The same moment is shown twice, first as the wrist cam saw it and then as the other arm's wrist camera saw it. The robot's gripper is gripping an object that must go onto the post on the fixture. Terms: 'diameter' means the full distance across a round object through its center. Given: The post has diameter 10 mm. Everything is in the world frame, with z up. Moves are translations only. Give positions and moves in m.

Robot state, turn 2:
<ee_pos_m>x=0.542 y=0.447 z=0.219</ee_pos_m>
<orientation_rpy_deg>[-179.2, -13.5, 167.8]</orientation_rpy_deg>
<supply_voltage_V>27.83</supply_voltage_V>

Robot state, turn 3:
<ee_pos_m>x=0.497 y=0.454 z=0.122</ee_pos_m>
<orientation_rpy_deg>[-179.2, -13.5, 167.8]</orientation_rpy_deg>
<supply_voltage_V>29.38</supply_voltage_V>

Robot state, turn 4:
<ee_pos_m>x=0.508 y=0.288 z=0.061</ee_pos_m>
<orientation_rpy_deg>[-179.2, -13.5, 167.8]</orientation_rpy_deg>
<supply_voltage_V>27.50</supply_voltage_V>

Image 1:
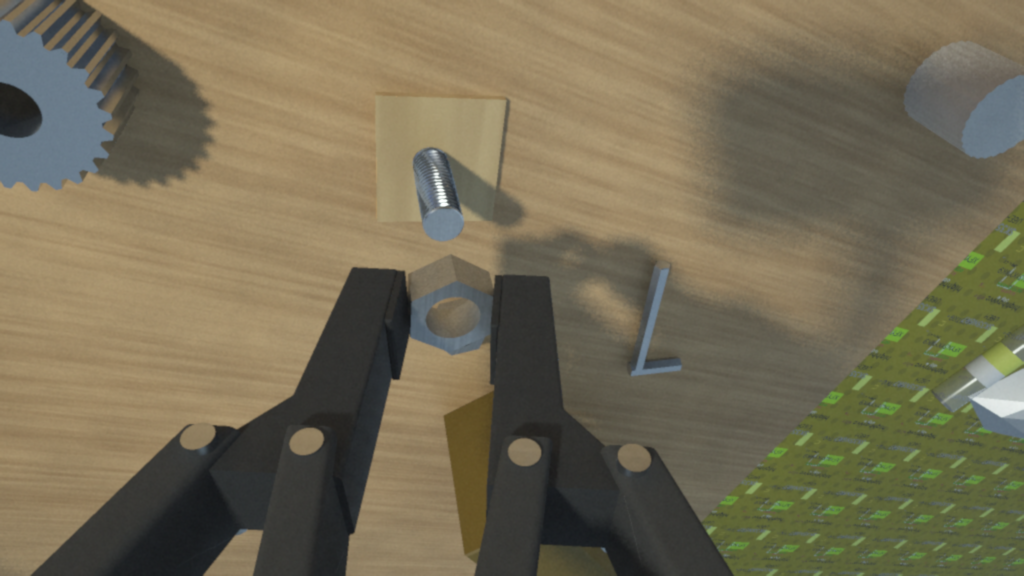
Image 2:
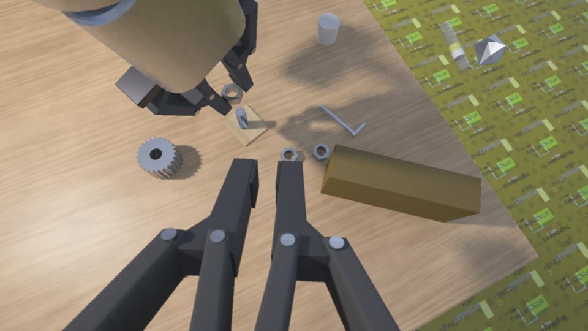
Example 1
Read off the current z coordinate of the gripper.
0.061

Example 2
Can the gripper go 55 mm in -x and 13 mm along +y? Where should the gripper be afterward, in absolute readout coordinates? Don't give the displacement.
x=0.453 y=0.301 z=0.061

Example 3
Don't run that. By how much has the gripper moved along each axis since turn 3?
x=0.011 y=-0.166 z=-0.061

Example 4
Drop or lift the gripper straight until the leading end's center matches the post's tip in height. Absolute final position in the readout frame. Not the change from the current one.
x=0.508 y=0.288 z=0.035
